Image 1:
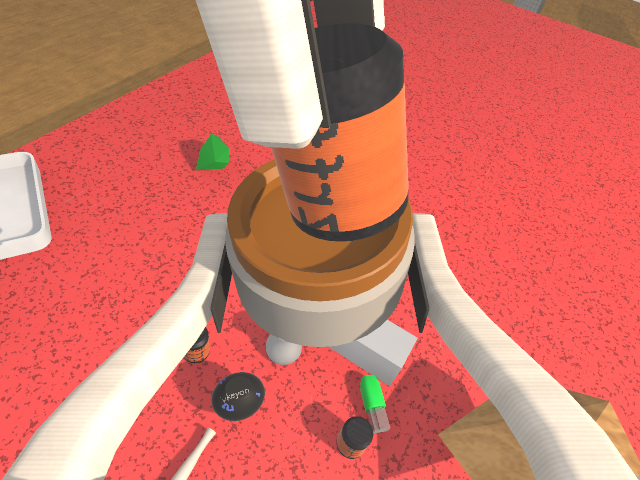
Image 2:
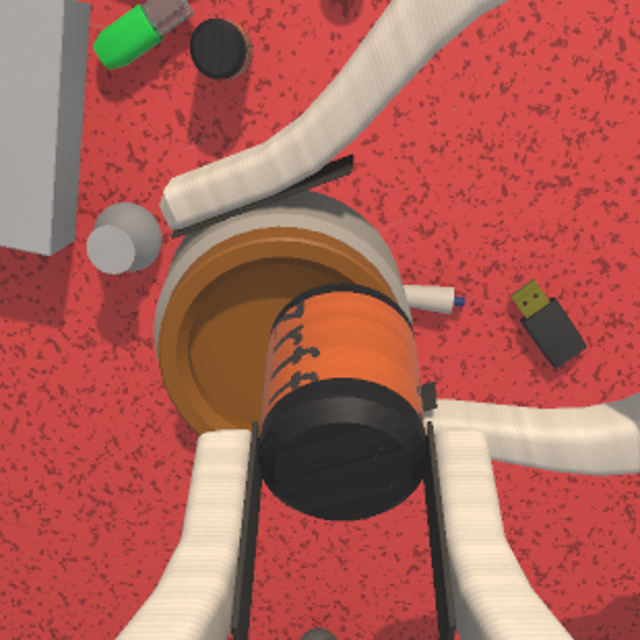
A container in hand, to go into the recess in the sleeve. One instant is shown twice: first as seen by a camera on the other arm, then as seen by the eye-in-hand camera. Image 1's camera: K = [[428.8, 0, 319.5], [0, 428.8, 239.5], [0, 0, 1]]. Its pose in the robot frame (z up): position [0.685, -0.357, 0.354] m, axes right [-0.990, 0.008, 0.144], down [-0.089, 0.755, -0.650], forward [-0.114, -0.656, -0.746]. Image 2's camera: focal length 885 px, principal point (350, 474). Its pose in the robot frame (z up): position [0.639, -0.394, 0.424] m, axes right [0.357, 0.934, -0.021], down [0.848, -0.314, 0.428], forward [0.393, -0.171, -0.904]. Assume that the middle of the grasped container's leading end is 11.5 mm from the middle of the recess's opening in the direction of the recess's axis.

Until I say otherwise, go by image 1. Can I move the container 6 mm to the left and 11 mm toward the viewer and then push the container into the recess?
No. That move goes the wrong way. Swing the container's tail end 10° to the right and 6° toward the viewer, pivoting on its leading end. Move the container 6 mm to the left and 11 mm away from the viewer. Then slide it straight in.
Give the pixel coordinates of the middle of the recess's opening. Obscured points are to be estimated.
(319, 207)
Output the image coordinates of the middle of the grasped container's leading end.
(349, 208)
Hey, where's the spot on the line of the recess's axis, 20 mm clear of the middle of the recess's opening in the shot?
(319, 129)
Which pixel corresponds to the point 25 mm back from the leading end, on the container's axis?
(326, 68)
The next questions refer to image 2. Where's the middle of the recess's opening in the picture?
(284, 361)
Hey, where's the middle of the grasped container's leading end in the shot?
(342, 338)
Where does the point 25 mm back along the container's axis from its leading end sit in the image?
(342, 458)
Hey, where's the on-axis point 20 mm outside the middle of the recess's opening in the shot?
(283, 423)
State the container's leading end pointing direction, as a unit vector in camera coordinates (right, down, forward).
[-0.01, -0.69, 0.72]
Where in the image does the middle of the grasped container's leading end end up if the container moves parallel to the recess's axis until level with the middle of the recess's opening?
(338, 307)
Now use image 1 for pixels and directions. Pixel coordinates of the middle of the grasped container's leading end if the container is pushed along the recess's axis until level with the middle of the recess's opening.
(346, 248)
